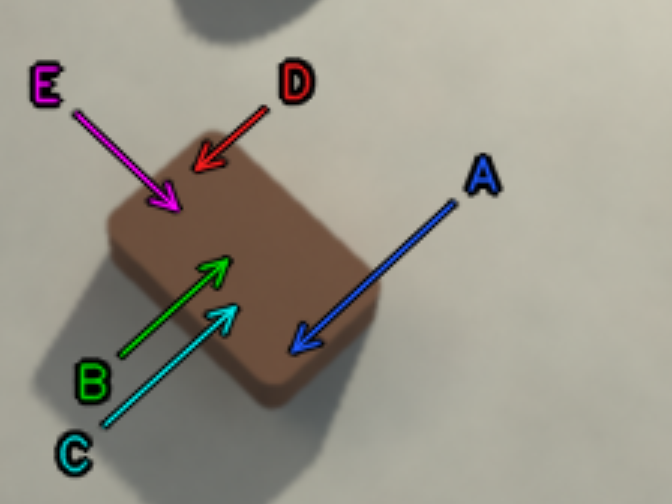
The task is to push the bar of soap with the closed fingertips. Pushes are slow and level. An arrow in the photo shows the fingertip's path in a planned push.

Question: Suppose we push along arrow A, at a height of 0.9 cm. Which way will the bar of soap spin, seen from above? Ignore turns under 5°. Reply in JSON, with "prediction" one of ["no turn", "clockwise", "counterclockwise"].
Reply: {"prediction": "clockwise"}
